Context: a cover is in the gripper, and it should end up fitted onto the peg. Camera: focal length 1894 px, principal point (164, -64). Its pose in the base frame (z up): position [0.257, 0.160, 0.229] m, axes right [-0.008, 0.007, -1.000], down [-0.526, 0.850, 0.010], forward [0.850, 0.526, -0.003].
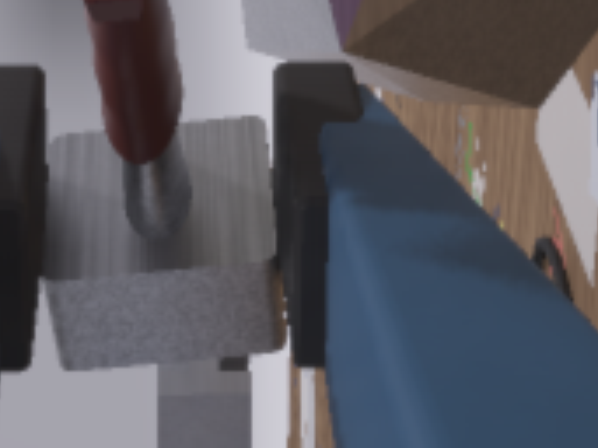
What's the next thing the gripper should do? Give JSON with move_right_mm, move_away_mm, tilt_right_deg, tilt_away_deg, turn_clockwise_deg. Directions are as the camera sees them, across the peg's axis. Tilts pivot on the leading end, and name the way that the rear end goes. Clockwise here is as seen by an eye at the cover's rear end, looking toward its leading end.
{"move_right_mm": 2.6, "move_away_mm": 0.3, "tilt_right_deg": 6, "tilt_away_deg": 0, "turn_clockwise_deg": 0}
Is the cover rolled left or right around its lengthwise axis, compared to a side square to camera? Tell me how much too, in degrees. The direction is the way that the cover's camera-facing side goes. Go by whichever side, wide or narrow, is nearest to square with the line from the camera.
5° left
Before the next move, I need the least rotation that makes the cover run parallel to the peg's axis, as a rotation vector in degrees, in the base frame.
[6, 0, 0]
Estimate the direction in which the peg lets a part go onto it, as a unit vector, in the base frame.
[0.00, 1.00, 0.00]
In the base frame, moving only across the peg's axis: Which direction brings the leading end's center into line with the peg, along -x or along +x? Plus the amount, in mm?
0.2 mm +x
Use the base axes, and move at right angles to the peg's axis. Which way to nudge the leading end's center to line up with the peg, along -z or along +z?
-z
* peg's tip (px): (203, 360)
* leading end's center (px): (172, 286)
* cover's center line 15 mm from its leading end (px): (149, 140)
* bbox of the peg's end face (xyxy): [156, 327, 252, 394]
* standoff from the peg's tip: 8.5 mm
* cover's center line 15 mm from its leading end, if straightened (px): (171, 139)
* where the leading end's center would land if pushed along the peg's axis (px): (172, 362)
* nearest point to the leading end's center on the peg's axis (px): (204, 283)
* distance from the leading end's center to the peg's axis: 2.6 mm
